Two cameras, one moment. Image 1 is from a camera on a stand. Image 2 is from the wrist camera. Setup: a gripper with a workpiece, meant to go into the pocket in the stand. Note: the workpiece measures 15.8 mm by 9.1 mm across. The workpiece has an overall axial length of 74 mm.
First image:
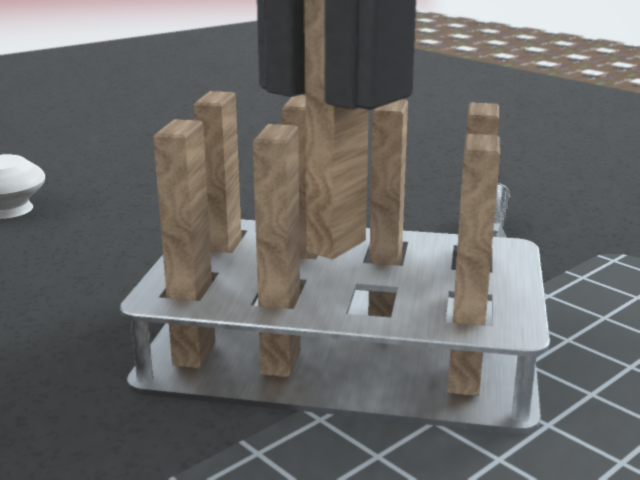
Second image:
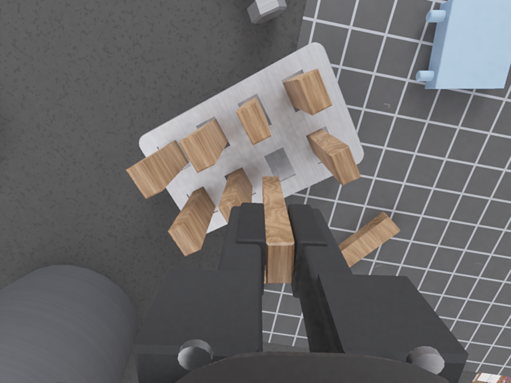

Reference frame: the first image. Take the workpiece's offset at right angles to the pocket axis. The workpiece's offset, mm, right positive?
-10.6 mm

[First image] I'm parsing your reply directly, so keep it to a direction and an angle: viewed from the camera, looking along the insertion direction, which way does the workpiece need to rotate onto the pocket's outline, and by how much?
counterclockwise 26°

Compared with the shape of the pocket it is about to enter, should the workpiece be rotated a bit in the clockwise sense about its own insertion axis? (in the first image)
No

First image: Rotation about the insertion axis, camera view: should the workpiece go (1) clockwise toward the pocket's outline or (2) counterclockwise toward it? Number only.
2

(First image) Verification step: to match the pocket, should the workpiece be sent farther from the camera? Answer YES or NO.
YES

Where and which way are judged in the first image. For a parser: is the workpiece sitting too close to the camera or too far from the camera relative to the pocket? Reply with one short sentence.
It is too close to the camera.
